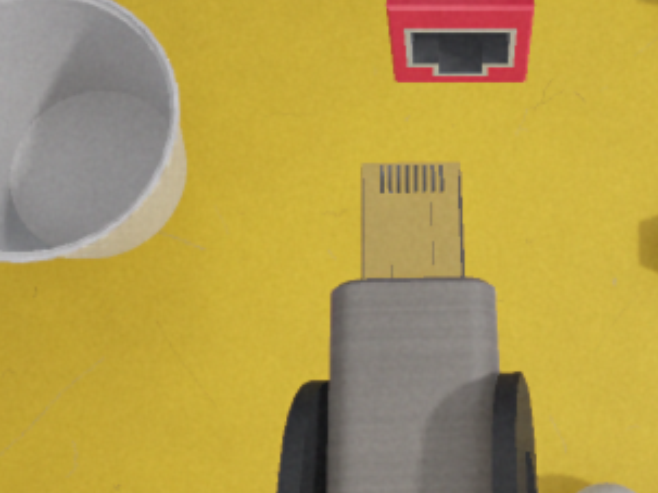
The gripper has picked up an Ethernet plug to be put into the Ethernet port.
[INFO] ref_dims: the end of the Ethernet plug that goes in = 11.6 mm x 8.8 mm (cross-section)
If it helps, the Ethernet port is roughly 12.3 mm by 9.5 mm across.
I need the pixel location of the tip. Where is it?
(411, 172)
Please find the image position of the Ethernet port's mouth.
(460, 48)
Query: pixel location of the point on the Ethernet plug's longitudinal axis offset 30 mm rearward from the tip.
(415, 427)
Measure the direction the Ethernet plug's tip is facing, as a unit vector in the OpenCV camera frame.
[-0.04, -0.90, 0.43]
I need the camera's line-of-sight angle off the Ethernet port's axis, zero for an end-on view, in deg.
57 deg
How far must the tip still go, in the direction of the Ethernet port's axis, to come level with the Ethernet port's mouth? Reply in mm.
16 mm
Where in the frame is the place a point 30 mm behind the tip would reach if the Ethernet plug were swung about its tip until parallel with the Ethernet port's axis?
(404, 425)
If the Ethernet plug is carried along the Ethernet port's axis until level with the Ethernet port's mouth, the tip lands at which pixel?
(413, 60)
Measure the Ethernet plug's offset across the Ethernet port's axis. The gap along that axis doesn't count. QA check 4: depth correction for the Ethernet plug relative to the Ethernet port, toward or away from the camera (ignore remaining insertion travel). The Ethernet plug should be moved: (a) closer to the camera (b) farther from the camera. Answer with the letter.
a
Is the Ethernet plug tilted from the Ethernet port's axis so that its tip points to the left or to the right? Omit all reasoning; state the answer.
left
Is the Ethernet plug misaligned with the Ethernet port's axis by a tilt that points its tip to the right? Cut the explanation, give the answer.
no
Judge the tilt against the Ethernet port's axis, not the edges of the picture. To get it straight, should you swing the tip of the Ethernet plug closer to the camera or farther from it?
farther
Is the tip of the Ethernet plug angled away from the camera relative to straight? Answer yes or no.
no
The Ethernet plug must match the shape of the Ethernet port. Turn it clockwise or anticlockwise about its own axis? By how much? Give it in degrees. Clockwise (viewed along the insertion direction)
anticlockwise, 3 deg
